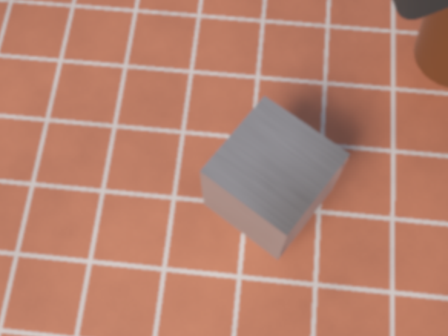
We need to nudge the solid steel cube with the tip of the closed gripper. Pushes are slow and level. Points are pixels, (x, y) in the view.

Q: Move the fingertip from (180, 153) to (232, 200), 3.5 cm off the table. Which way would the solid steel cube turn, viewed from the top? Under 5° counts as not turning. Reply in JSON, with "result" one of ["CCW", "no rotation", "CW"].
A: {"result": "CCW"}
